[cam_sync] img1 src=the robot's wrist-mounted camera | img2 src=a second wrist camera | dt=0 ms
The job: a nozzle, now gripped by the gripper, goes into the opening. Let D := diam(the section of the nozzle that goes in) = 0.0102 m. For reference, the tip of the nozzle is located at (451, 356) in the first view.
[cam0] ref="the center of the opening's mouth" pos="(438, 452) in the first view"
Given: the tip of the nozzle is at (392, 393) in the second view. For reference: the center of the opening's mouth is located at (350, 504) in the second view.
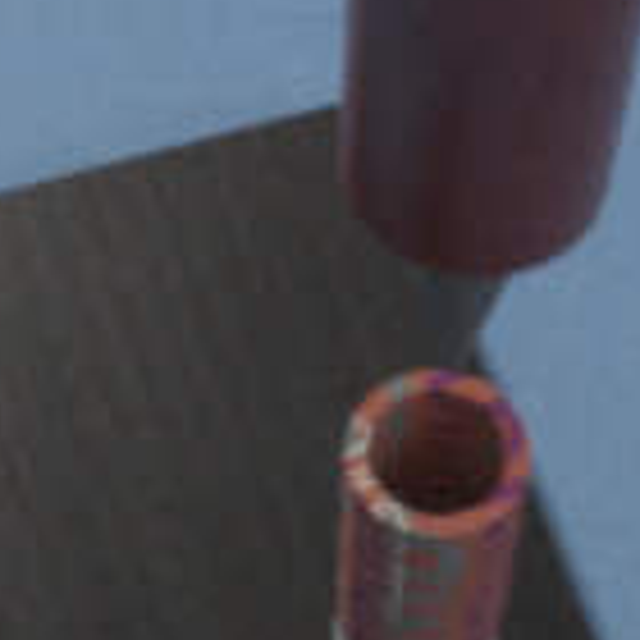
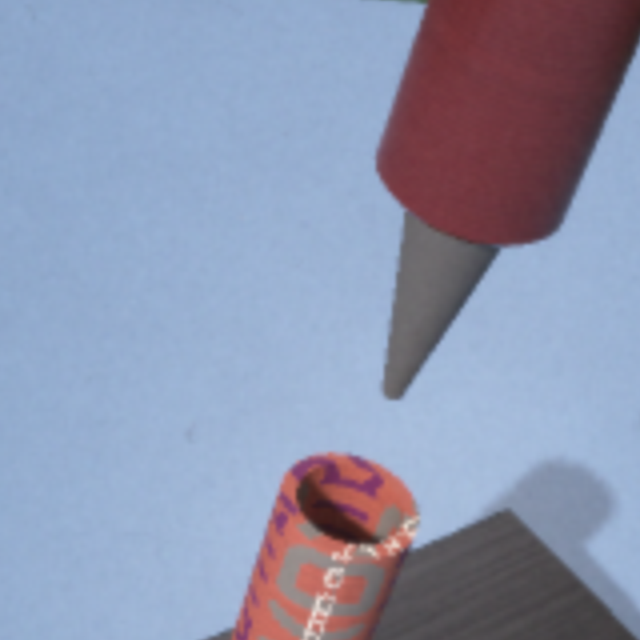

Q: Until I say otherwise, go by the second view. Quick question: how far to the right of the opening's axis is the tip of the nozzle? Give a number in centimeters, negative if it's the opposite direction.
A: 0.01
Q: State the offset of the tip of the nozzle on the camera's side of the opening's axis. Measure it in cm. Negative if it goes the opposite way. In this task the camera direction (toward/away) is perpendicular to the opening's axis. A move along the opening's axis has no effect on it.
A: -0.02
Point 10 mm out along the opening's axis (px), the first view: (446, 387)
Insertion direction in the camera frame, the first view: [-0.03, 0.42, 0.91]
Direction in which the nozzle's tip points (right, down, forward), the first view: [-0.03, 0.42, 0.91]
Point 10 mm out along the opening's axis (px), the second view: (377, 430)
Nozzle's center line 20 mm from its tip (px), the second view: (457, 220)
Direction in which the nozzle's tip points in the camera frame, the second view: [-0.32, 0.75, 0.57]
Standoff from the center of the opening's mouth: 1.48 cm
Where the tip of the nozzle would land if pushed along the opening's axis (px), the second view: (351, 503)
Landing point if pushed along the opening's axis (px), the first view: (439, 453)
